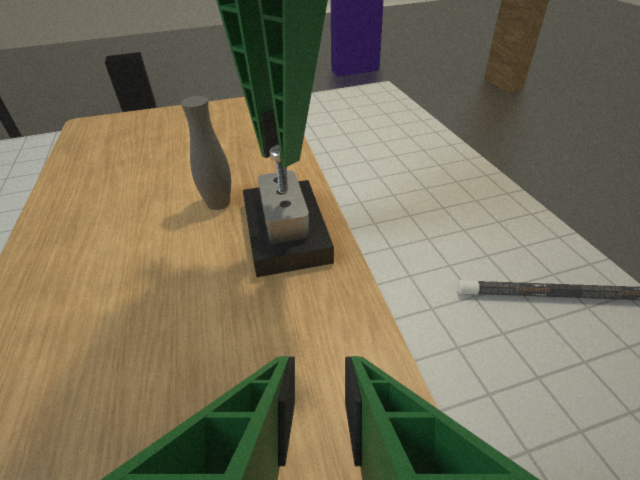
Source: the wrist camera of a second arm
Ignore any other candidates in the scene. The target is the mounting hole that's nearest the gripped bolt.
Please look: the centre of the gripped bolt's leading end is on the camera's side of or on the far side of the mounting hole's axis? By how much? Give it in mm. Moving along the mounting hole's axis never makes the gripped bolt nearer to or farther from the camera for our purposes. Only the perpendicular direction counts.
0.2 mm to the far side
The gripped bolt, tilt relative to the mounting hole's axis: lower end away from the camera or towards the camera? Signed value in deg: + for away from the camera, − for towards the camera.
1
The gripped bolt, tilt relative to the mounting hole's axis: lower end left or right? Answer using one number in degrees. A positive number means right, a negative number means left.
-1
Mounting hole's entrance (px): (285, 203)
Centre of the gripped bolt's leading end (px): (283, 190)
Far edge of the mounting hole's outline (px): (284, 200)
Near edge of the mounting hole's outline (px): (285, 207)
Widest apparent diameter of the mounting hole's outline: 12 px
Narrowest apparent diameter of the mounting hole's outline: 7 px
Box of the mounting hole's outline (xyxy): [279, 200, 291, 207]
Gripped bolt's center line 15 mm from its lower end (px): (282, 173)
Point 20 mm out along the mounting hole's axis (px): (283, 182)
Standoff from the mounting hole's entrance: 12.9 mm
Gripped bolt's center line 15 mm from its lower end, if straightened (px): (281, 173)
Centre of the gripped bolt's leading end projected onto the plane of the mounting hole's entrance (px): (285, 203)
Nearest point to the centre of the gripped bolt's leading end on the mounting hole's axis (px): (283, 190)
